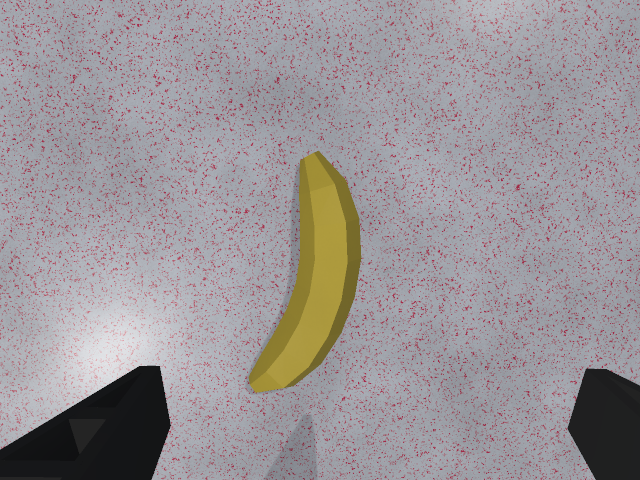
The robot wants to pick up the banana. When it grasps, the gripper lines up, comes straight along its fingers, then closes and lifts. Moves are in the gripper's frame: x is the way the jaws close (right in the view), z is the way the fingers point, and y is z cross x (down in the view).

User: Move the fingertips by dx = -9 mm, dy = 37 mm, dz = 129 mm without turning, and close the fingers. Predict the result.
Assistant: It's held firmly, and lifts cleanly.

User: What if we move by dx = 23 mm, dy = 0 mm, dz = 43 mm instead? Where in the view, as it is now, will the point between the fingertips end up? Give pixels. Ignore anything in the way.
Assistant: [431, 296]

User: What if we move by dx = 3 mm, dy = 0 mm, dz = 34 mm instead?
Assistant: [369, 311]

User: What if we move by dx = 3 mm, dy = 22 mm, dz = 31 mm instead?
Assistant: [366, 377]

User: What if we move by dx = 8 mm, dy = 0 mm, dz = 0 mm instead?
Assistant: [405, 398]

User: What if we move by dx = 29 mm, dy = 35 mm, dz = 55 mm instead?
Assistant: [429, 363]

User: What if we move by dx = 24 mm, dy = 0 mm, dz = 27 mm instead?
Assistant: [446, 325]
